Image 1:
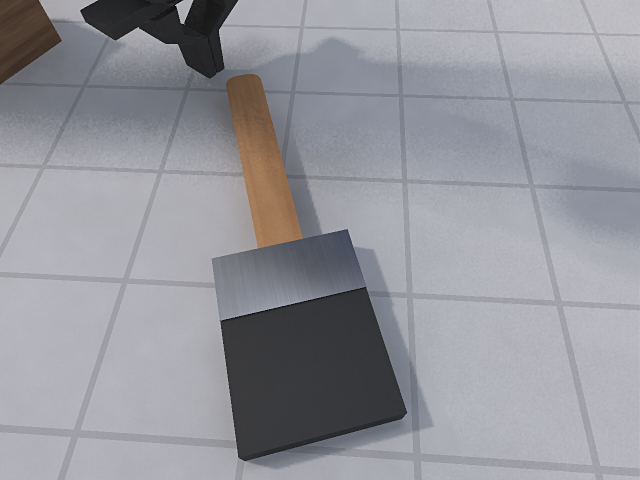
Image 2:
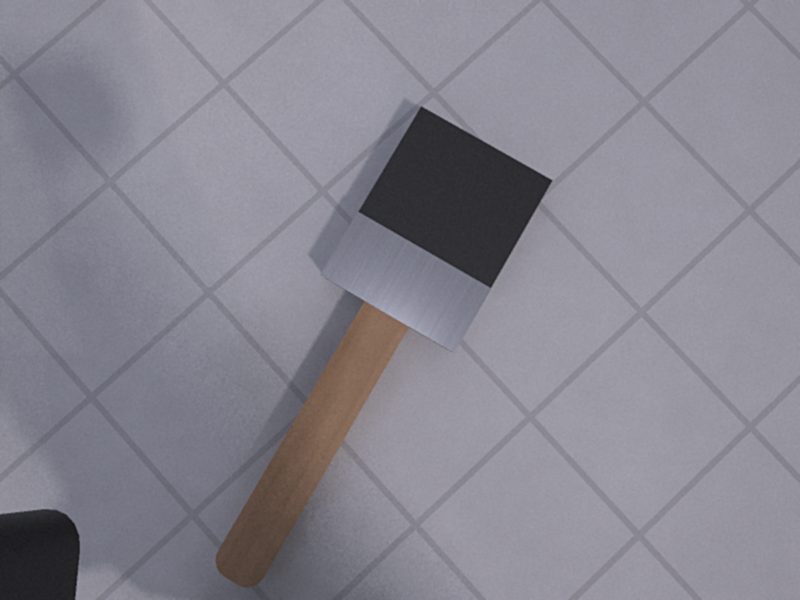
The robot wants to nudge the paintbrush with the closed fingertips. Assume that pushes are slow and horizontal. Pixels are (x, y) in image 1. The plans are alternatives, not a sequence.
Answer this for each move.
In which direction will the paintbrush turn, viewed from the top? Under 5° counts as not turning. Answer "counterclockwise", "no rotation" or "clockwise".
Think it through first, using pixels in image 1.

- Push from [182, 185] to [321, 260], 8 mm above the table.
Center of mass: [283, 259]
Looking along the push, its line passes 6 mm left of the center of mass.
Pushing on the left turns it clockwise.
Answer: clockwise

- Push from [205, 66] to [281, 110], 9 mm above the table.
Center of mass: [283, 259]
Looking along the push, its line passes 60 mm left of the center of mass.
Pushing on the left turns it clockwise.
Answer: clockwise
